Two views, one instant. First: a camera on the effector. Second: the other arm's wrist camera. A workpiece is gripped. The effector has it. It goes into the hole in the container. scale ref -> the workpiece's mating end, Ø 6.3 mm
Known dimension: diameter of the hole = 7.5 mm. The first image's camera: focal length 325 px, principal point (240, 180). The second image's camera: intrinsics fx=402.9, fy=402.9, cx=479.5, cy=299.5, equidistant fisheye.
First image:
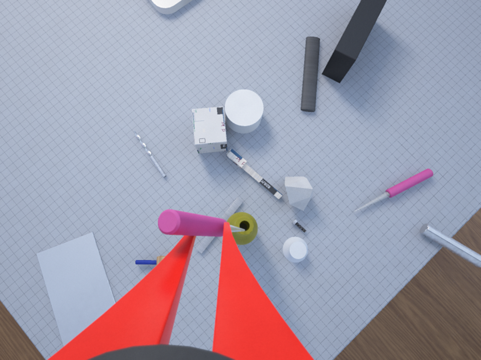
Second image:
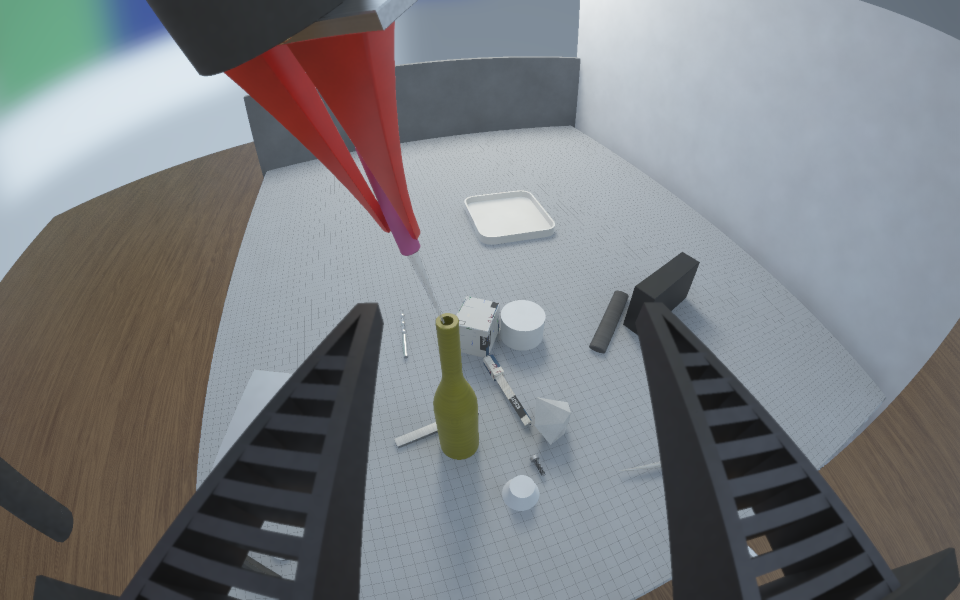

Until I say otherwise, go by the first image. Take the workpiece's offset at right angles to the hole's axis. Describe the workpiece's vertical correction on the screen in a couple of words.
Move it up

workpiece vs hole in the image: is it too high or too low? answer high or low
low

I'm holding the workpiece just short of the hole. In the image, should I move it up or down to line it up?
up

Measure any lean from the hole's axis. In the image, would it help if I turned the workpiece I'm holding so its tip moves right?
No

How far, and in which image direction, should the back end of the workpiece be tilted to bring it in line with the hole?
19.3° to the right

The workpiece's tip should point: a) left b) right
a
